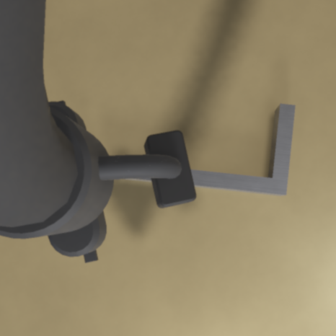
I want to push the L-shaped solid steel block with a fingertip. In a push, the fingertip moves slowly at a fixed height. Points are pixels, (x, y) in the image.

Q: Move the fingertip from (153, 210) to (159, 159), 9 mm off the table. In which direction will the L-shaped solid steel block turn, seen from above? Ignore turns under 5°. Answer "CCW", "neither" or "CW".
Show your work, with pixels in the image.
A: In the image, it goes mostly up.
The center of mass is at (223, 168).
The push's line passes left of the center of mass.
Pushing up, left of the center of mass, turns it clockwise.
Answer: CW
